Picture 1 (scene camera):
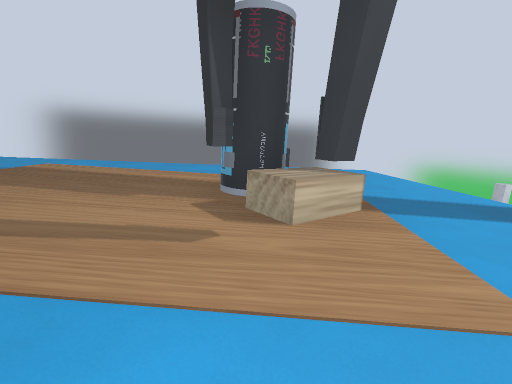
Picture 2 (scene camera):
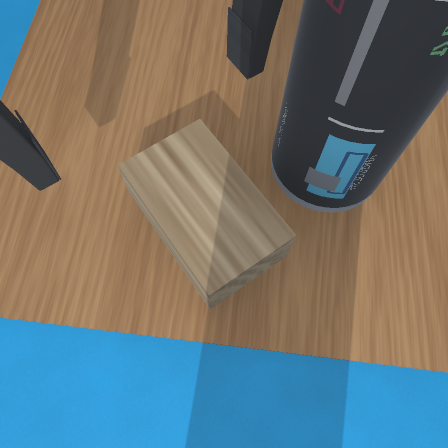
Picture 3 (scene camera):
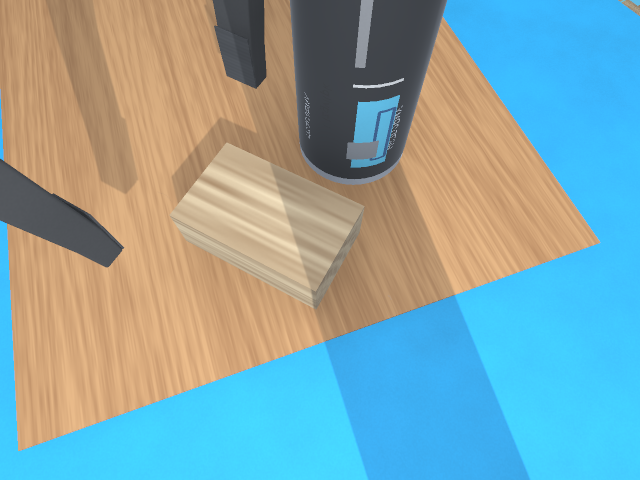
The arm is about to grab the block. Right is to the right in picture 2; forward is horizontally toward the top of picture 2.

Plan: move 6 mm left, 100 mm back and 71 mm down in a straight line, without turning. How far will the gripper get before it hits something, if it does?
About 15 mm
